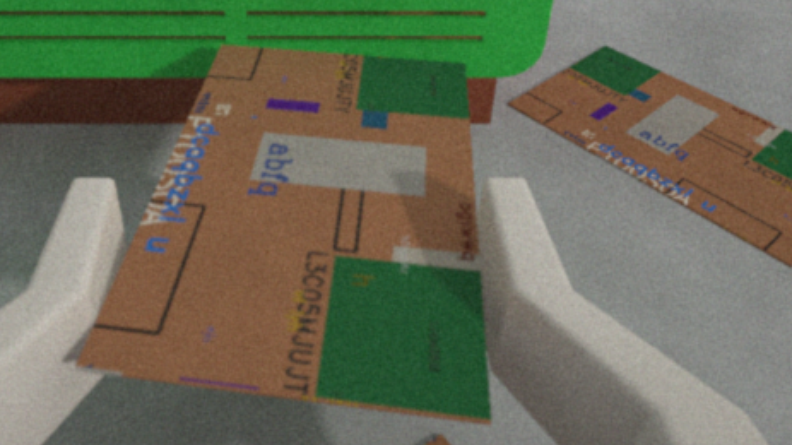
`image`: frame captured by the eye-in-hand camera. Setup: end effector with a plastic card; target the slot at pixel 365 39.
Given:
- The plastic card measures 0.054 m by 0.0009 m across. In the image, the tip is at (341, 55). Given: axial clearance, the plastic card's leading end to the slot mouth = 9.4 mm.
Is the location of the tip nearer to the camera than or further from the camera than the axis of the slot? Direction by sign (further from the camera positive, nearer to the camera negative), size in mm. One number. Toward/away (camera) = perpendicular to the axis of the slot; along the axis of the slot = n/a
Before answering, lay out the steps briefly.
Tip at (341, 55), slot at (365, 39)
Gap along the axis ≈ 9.4 mm
Pushed straight in, it lands at (339, 32)
Its miss has a component of 9.2 px nearer to the camera
Scale that way ≈ 3.67 px/mm
Offset = 9.2 / 3.67 = 2.5 mm
=> -2.5
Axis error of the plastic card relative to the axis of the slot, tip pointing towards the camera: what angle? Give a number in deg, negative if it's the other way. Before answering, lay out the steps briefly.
If it were straight, the plastic card would be seen about 33° from end-on
It's seen about 31° from end-on
Its rear end leans 33 - 31 = 2° nearer to the camera, so its tip points further from the camera
=> -2
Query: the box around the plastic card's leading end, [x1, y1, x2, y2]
[227, 44, 459, 65]
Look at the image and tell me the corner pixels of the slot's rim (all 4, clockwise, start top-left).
(249, 36), (481, 36), (480, 42), (249, 42)
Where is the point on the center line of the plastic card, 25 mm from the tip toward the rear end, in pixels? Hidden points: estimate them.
(328, 120)
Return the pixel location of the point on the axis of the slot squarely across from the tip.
(368, 61)
